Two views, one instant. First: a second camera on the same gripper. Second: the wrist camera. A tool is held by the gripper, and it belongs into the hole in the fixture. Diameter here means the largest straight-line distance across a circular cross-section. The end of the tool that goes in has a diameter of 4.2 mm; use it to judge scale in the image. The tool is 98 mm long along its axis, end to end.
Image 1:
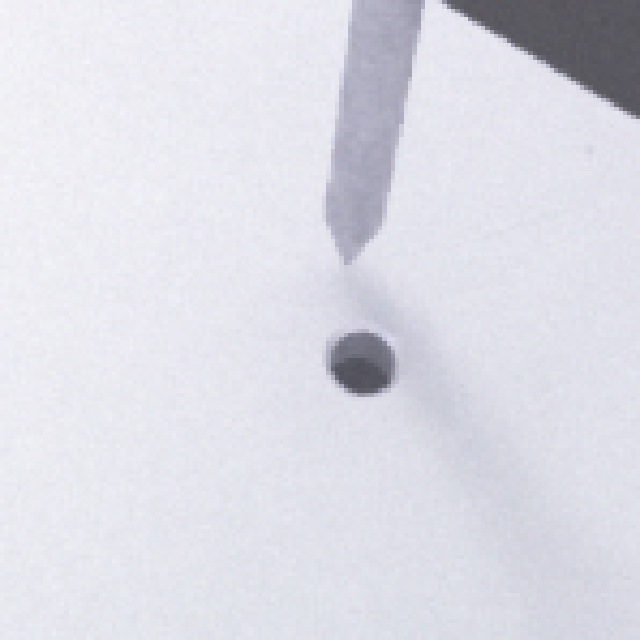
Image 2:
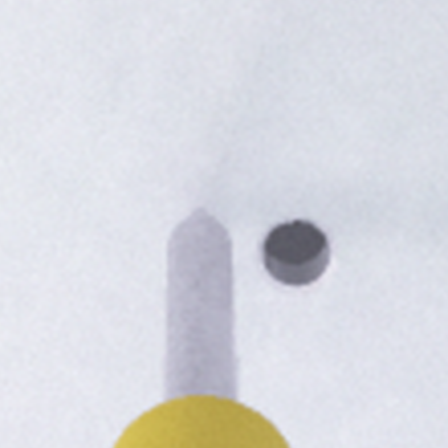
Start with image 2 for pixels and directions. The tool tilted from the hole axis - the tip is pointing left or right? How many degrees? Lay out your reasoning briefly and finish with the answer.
Tip at (199, 211)
30 mm back along its center line: (200, 409)
If it were straight, that would be at (198, 402)
The difference has a component of 1.8 px right
At about 18.33 px/mm, that's 1.8 / 18.33 = 0.1 mm
Its tail end leans asin(0.1 / 30) = 0° that way
Answer: 0 deg
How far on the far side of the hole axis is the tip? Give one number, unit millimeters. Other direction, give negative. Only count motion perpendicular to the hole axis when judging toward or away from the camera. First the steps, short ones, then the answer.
Image 2: tip at (199, 211), hole at (296, 256)
Image 1: tip at (346, 260), hole at (363, 359)
Let g be the gap along the axis, d the offset away from image 2's camera, and s the offset to the right in image 2
s ≈ -6.4 mm
In image 2 it looks -3.6 mm out along the axis: 0.36 g + 0.93 d + 0.05 s = -3.6
In image 1 it looks 6.2 mm out along the axis: 0.46 g - 0.68 d - 0.57 s = 6.2
Solving: g = 0.2 mm, d = -3.6 mm
Answer: -3.6
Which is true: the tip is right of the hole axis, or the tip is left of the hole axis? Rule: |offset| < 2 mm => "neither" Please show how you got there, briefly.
Tip at (199, 211), hole at (296, 256)
Gap along the axis ≈ 0.2 mm
Pushed straight in, it lands at (199, 210)
Its miss has a component of 94.6 px left
Scale that way ≈ 14.76 px/mm
Offset = 94.6 / 14.76 = 6.4 mm
Answer: left
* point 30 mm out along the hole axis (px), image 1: (414, 112)
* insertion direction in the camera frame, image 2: [0.00, -0.22, 0.98]
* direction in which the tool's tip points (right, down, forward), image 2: [0.00, -0.23, 0.97]
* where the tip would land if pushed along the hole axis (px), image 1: (346, 261)
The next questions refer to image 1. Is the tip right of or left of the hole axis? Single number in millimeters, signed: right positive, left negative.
-2.5
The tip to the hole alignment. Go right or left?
right
